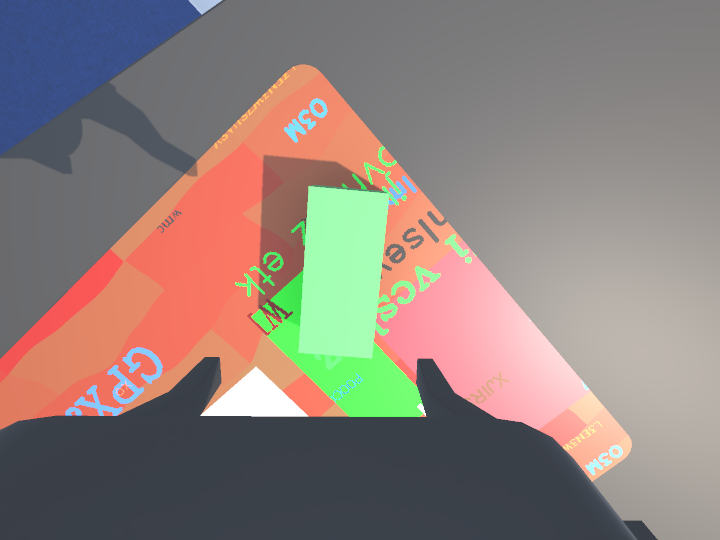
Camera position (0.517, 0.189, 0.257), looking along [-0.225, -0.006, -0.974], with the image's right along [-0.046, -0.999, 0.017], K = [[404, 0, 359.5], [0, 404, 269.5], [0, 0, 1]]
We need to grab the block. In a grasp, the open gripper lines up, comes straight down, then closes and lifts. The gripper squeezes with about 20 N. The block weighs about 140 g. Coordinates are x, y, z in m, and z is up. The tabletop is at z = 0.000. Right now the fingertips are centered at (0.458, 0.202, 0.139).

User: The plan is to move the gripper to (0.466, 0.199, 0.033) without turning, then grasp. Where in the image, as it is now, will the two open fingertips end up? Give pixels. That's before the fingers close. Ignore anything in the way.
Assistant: (285, 270) and (393, 271)

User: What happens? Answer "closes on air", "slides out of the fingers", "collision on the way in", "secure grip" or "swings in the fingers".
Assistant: secure grip
